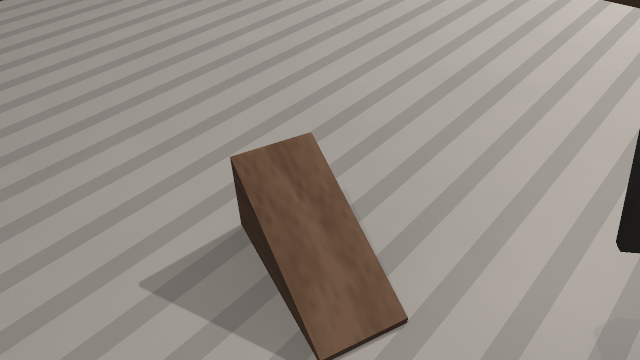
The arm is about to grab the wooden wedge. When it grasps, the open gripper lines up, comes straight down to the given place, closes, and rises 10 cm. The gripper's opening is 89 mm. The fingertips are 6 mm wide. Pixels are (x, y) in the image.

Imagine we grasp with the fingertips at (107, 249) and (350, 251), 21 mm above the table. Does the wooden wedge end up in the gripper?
No
